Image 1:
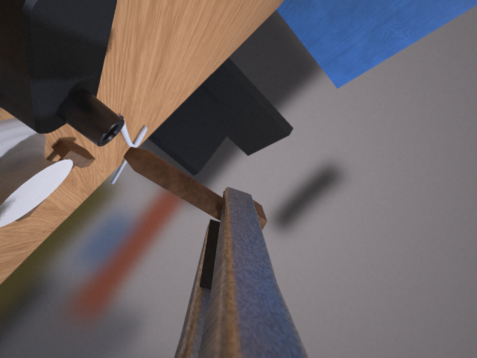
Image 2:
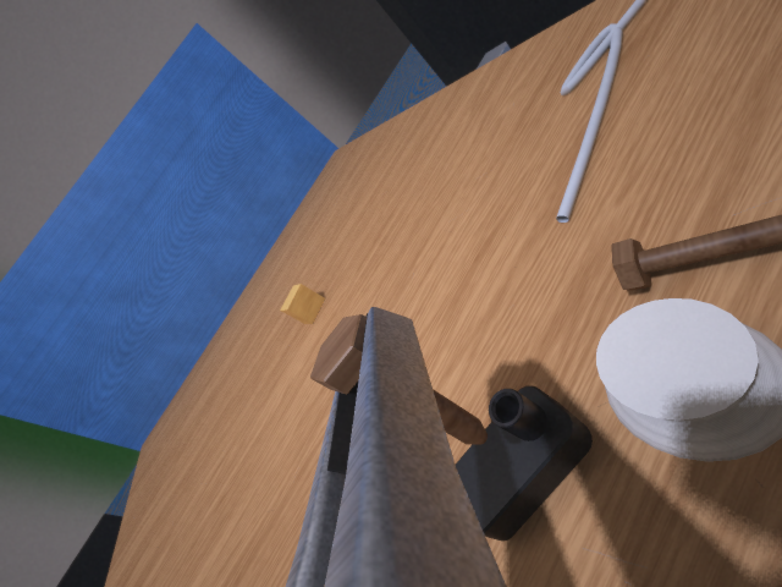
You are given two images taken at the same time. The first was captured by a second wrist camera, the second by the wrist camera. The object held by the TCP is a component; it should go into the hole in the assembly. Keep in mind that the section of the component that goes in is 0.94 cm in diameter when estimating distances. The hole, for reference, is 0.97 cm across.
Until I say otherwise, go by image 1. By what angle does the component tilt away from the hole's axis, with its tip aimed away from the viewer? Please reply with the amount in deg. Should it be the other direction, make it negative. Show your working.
If it were straight, the component would be seen about 82° from end-on
It's seen about 87° from end-on
Its tail end leans 87 - 82 = 5° away from the viewer, so its tip points toward the viewer
Final answer: -5

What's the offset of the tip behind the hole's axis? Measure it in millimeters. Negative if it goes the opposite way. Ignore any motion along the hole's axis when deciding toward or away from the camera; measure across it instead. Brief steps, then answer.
Image 1: tip at [127, 151], hole at [112, 133]
Image 2: tip at [482, 437], hole at [504, 407]
Let g be the gap along the axis, d the offset away from image 1's camera, and s the offset downward in image 1
s ≈ 1.9 mm
In image 1 it looks 7.4 mm out along the axis: 0.97 g + 0.22 d = 7.4
In image 2 it looks 12.8 mm across the axis (down is positive): -0.96 d - 0.28 s = 12.8
Solving: g = 10.8 mm, d = -13.9 mm
Final answer: -13.9
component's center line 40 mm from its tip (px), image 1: [213, 204]
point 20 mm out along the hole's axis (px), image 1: [152, 165]
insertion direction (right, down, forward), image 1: [-0.72, -0.63, -0.29]
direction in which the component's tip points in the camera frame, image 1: [-0.75, -0.53, -0.39]
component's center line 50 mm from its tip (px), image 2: [368, 366]
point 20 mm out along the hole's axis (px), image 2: [472, 387]
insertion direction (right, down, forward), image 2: [0.72, 0.50, 0.49]
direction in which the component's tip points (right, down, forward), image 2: [0.75, 0.55, 0.36]
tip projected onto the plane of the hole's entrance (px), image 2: [499, 446]
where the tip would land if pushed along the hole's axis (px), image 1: [100, 131]
